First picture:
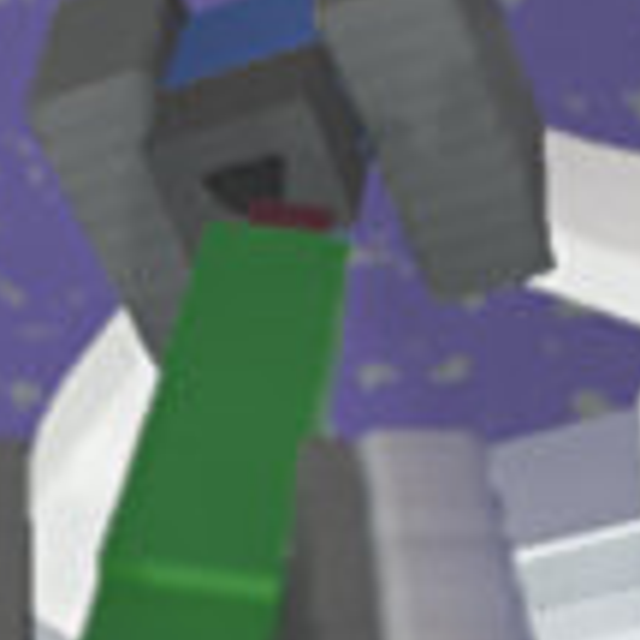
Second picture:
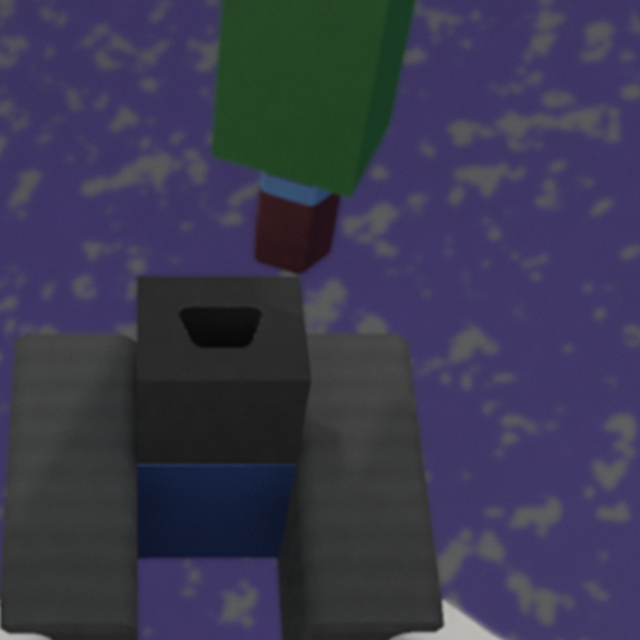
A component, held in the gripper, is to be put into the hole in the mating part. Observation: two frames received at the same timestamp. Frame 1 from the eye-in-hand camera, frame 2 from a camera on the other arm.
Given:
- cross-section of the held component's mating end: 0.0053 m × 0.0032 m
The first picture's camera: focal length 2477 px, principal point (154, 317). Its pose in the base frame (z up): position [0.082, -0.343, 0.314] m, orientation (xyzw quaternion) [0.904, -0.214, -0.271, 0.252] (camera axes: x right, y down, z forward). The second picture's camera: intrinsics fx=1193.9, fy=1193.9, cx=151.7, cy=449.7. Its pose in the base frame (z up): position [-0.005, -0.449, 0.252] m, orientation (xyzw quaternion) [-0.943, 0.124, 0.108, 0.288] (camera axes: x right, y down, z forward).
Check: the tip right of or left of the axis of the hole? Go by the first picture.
Right
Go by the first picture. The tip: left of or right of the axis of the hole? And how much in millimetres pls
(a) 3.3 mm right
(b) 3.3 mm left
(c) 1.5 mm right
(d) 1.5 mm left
a
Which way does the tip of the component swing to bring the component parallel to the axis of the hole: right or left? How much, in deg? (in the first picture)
1 degree left
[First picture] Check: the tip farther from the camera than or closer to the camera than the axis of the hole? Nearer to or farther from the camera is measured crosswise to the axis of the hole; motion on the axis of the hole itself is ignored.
Closer
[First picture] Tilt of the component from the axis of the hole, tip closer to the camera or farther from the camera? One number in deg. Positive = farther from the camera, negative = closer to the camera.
3
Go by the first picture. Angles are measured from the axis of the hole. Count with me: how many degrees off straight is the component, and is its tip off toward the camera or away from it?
3 degrees, away from the camera.
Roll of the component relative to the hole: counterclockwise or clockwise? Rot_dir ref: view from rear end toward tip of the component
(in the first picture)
Clockwise
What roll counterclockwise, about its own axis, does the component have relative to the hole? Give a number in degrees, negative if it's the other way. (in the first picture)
-25
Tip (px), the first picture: (291, 224)
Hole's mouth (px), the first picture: (248, 188)
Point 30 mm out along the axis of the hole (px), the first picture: (185, 424)
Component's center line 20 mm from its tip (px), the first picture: (253, 368)
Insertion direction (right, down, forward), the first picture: [0.15, -0.48, 0.87]
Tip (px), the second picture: (285, 254)
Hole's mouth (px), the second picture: (221, 326)
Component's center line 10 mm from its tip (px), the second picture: (303, 125)
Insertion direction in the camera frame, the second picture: [-0.01, 0.58, 0.82]
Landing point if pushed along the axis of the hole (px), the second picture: (275, 328)
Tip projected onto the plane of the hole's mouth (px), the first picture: (303, 174)
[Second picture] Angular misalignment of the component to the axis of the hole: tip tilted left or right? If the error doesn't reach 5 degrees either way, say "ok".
ok
